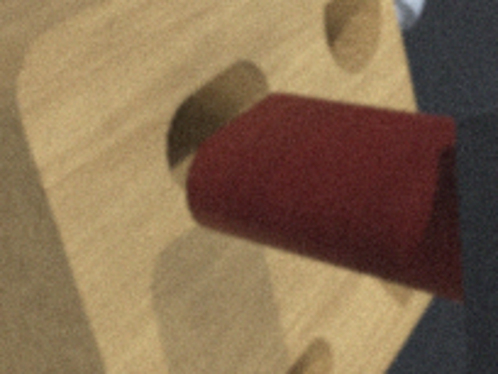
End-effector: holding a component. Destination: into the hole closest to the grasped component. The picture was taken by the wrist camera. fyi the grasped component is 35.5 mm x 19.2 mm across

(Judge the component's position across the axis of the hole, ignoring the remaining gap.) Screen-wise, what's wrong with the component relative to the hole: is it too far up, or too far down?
It's too far down on the screen.
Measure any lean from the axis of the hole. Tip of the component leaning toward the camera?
No
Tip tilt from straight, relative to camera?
4° away from the camera.
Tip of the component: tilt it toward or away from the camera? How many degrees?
Toward, 4°
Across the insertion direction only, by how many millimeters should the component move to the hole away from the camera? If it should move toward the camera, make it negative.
+14.3 mm
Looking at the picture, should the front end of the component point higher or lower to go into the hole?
lower
